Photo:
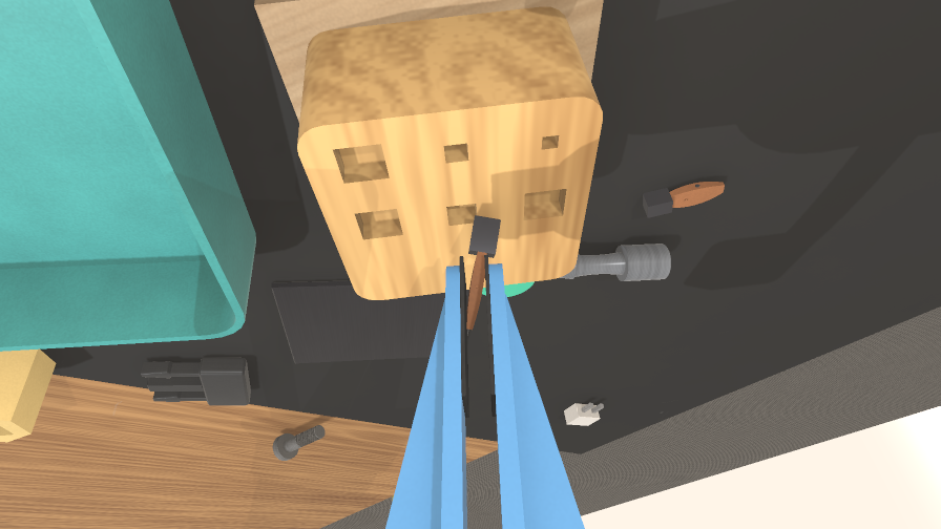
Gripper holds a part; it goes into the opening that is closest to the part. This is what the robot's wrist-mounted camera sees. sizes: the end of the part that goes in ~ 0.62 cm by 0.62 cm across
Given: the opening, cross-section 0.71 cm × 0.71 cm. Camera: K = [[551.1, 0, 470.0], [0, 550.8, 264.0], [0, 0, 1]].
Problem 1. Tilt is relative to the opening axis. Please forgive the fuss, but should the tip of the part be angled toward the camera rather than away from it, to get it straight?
No
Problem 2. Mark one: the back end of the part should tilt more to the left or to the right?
right
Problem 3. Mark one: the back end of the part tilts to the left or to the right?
left
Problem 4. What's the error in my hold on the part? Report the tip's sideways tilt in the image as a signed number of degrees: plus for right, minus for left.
17.7°
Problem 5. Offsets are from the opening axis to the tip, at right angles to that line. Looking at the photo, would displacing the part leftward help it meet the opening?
Yes
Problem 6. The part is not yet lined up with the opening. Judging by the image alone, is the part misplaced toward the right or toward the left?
Toward the right
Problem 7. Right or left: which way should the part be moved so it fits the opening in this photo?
left
